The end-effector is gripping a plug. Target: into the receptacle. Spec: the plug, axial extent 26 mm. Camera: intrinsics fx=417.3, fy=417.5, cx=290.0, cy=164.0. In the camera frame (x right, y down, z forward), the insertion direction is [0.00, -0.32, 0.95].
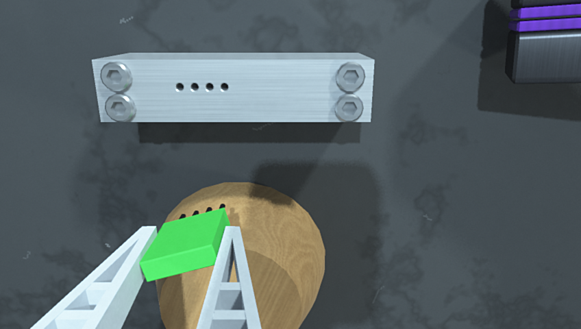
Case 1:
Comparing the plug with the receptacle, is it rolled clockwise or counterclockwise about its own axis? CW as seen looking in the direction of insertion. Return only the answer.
counterclockwise

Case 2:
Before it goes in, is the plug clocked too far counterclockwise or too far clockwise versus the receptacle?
counterclockwise

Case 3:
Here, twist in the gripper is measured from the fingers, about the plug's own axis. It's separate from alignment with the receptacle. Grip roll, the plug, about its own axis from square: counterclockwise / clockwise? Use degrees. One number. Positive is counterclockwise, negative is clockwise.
15

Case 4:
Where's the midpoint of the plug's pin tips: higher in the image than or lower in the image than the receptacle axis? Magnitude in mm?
lower, 31.1 mm
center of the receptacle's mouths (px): (201, 86)
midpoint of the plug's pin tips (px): (203, 211)
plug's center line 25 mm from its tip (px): (179, 262)
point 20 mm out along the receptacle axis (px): (180, 102)
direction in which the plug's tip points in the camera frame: [-0.01, -0.30, 0.95]
